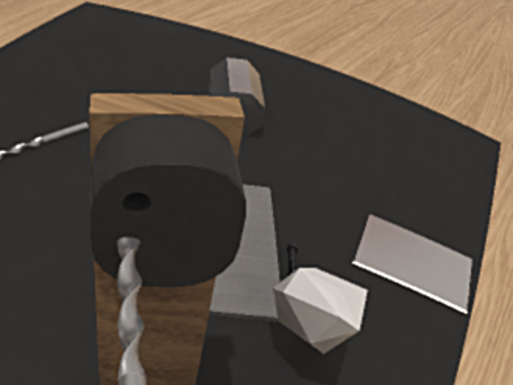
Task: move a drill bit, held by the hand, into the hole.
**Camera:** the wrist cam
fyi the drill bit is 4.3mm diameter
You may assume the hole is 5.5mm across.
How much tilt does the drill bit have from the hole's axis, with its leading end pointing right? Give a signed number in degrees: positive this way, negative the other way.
0
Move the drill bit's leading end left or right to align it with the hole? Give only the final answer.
right
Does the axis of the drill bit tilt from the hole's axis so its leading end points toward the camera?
no
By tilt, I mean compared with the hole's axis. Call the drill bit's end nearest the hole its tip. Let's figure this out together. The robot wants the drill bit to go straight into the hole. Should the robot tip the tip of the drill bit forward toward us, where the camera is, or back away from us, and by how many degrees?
Forward toward us, 4 degrees.
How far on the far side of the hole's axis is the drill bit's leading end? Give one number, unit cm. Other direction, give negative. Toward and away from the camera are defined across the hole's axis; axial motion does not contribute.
0.26
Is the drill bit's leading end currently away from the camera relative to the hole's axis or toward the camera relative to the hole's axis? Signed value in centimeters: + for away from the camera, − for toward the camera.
0.26
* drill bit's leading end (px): [128, 241]
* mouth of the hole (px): [136, 203]
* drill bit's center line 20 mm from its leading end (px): [130, 319]
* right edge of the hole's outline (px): [151, 203]
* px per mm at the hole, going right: 5.3
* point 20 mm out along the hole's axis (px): [139, 278]
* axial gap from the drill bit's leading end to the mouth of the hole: 0.79 cm
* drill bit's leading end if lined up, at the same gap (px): [137, 230]
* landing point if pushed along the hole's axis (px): [128, 213]
